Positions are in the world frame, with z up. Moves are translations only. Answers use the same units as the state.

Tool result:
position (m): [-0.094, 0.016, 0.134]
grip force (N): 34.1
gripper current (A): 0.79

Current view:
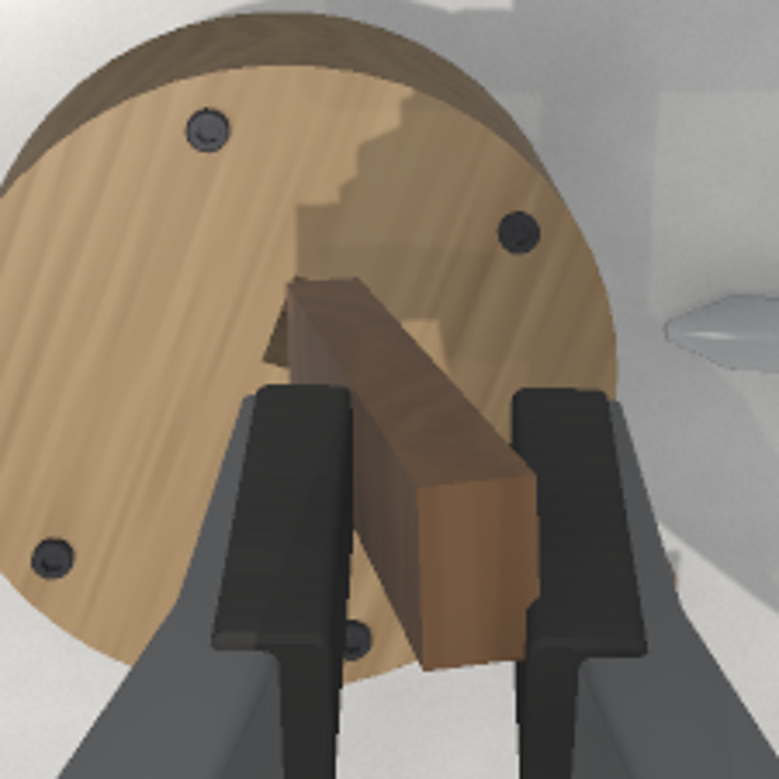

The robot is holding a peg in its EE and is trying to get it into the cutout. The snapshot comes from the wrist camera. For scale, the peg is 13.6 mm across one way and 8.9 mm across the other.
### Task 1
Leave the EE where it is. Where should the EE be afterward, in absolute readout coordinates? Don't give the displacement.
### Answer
[-0.094, 0.016, 0.134]
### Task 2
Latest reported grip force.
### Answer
34.1 N
